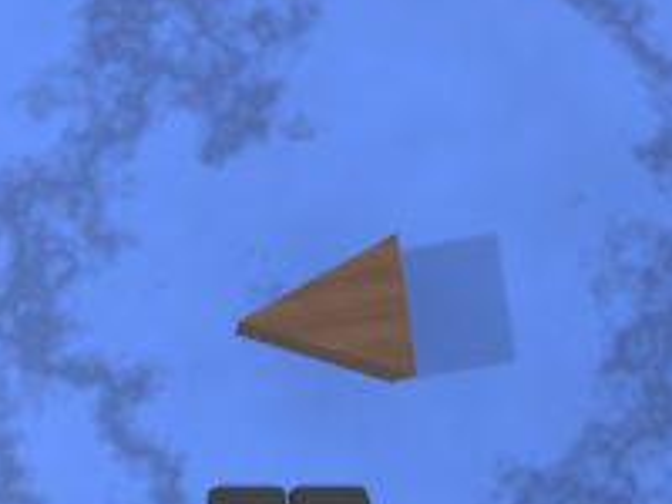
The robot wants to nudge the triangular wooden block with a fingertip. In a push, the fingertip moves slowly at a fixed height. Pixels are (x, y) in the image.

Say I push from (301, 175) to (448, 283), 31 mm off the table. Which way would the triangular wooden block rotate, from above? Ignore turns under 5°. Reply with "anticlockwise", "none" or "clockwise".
clockwise
